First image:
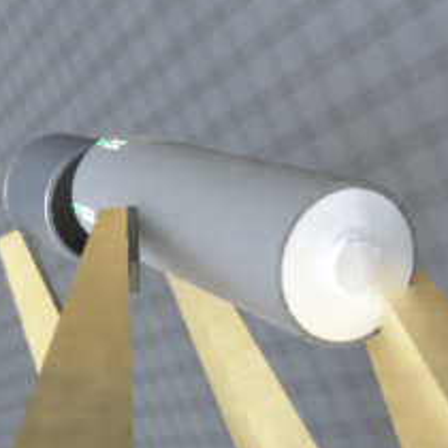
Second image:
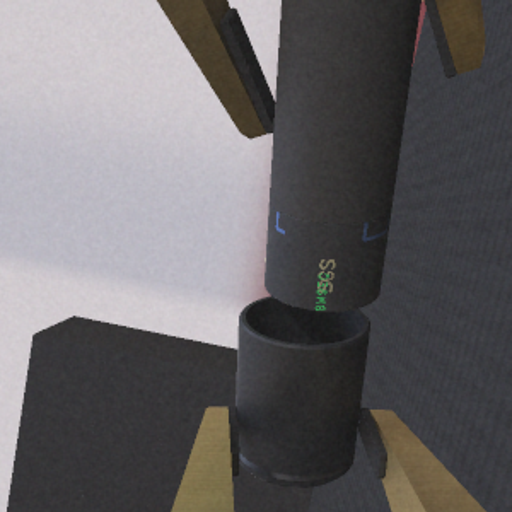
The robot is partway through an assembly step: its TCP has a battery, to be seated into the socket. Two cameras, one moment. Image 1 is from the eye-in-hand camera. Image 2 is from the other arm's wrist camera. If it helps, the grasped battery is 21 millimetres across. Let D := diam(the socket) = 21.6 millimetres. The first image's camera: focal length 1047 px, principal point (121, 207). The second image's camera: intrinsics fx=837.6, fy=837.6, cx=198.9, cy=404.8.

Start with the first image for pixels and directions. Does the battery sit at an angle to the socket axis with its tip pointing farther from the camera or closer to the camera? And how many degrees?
closer, 2°

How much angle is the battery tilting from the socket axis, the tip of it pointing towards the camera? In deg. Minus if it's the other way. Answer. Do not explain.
+2

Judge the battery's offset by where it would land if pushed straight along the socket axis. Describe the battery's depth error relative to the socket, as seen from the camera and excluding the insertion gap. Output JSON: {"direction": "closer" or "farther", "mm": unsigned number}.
{"direction": "farther", "mm": 0.7}

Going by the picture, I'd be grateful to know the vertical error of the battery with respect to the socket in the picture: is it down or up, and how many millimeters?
Up, 3.7 mm

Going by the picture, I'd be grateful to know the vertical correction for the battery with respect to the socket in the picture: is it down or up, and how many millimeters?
Down, 3.7 mm

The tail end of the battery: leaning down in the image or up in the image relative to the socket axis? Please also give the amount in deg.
down, 1°
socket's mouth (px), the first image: (106, 205)
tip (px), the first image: (125, 189)
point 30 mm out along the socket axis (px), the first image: (172, 226)
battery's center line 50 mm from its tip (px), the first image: (265, 237)
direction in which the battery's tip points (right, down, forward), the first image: [-0.39, -0.15, 0.91]
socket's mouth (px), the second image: (304, 318)
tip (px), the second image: (321, 287)
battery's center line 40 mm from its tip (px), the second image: (345, 53)
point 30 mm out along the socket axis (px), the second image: (317, 152)
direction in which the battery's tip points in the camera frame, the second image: [-0.01, 0.84, 0.54]
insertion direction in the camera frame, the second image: [-0.01, 0.86, 0.51]
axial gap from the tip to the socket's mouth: 5.1 mm
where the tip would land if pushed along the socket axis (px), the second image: (319, 313)
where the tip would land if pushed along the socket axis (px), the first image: (115, 187)

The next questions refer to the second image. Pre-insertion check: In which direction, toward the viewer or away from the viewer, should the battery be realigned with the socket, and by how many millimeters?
Toward the viewer, 2.8 mm

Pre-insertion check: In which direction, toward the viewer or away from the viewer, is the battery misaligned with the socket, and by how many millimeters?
Away from the viewer, 2.8 mm

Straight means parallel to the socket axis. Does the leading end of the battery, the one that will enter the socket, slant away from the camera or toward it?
away

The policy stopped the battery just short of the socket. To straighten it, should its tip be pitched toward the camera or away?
Its tip should be pitched toward the camera.

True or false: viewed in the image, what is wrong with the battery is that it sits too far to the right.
True

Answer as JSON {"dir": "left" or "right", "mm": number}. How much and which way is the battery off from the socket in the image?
{"dir": "right", "mm": 2.6}
